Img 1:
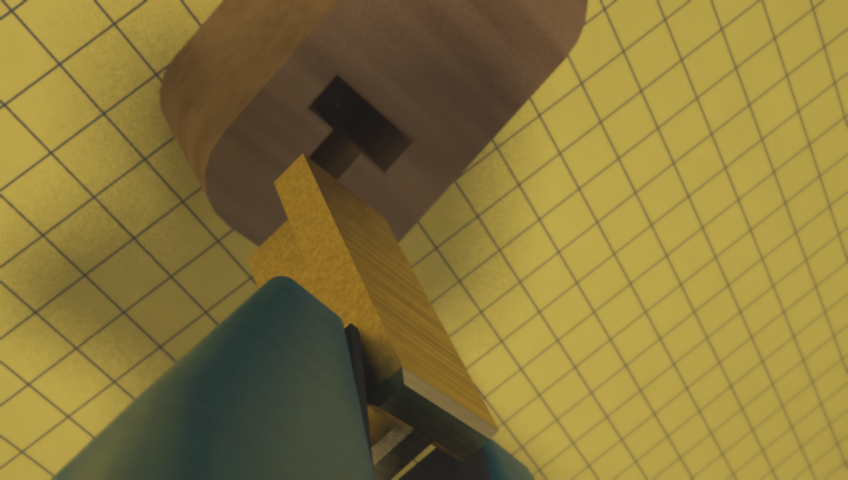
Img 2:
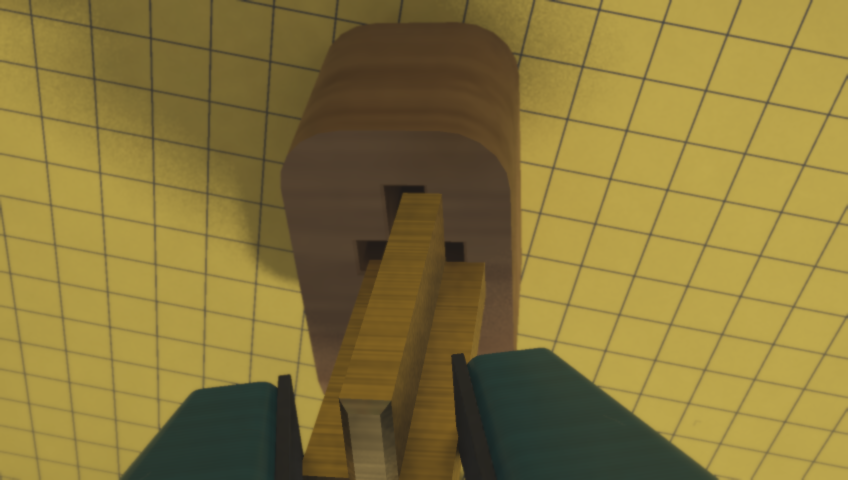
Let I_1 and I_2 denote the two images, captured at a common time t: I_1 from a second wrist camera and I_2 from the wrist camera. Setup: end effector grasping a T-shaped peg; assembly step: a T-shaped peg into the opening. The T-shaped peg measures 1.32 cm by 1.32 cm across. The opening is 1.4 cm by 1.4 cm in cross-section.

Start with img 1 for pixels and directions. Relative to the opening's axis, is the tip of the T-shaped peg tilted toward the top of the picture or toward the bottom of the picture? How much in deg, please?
up, 5.4°

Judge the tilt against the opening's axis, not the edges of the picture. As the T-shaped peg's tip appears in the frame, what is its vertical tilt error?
Tip tilted up

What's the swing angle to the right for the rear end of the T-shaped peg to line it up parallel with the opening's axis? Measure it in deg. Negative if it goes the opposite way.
4.8

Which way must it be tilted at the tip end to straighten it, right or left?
left

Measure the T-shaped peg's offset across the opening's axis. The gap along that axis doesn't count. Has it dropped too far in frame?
Yes

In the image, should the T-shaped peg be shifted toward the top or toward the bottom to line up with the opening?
Toward the top
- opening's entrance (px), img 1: (339, 153)
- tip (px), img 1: (301, 223)
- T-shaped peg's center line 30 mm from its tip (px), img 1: (377, 407)
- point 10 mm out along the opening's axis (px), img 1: (368, 187)
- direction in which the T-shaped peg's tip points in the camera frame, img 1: [-0.32, -0.55, 0.77]
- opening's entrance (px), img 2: (407, 232)
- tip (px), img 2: (426, 241)
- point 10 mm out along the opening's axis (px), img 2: (397, 283)
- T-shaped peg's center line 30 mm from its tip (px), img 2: (382, 417)
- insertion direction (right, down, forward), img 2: [0.11, -0.62, 0.78]
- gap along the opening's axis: 11 mm
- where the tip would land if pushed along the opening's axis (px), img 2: (436, 183)
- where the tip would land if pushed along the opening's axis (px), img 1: (272, 181)
